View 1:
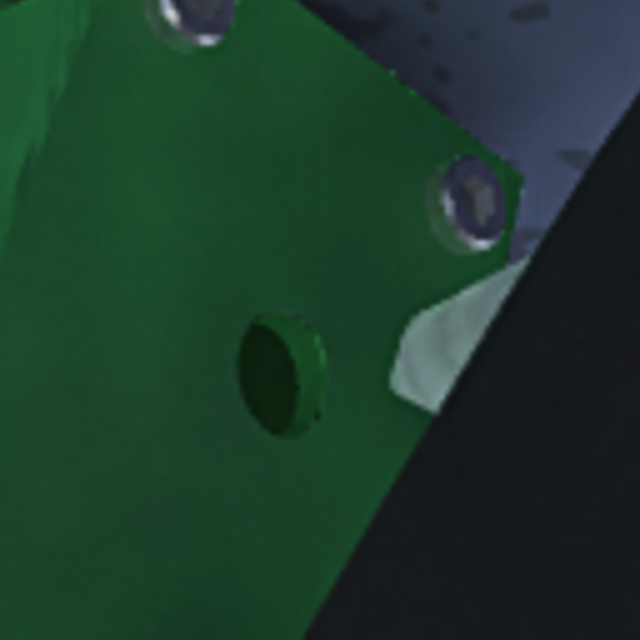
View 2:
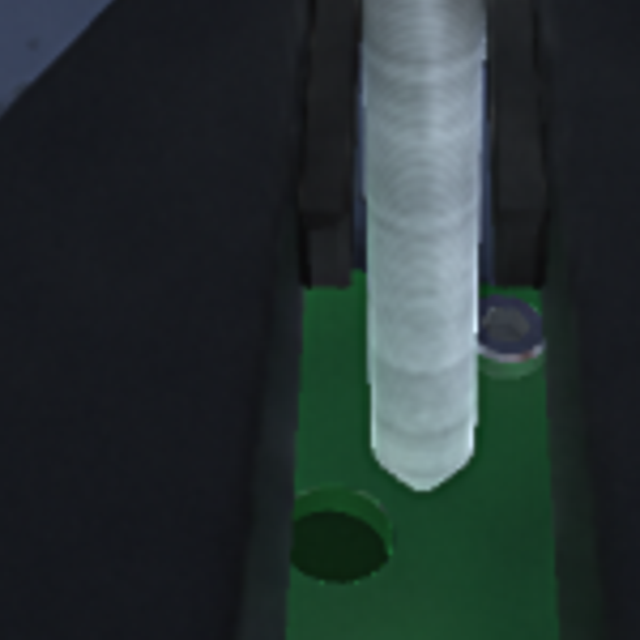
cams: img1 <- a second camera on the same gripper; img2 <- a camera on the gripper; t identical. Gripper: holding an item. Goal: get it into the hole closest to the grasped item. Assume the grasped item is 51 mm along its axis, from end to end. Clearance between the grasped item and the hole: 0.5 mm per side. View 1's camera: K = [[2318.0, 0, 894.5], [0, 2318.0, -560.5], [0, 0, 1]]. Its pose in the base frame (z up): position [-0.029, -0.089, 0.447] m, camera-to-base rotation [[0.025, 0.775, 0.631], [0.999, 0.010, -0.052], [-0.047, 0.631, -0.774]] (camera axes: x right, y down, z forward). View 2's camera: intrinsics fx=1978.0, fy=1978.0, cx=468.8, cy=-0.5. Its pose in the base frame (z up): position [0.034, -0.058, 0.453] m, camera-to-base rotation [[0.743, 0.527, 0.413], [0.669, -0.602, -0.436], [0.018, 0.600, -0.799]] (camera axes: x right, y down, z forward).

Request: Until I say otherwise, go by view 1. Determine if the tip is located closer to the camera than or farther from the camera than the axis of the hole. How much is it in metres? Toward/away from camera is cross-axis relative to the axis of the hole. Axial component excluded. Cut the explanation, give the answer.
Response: farther, 0.0034 m
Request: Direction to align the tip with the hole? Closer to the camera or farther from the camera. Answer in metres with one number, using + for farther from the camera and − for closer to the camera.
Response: -0.0034
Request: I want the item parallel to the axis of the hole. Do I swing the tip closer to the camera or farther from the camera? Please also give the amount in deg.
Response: closer, 6°
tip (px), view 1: [401, 381]
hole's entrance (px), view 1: [284, 372]
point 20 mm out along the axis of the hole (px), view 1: [564, 272]
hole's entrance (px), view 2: [336, 532]
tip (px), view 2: [422, 480]
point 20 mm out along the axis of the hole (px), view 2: [382, 279]
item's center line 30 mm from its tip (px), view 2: [422, 49]
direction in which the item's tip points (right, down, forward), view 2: [-0.01, 0.80, 0.60]
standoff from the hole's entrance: 0.0049 m
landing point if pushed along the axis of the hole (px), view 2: [410, 536]
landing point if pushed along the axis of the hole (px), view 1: [337, 404]
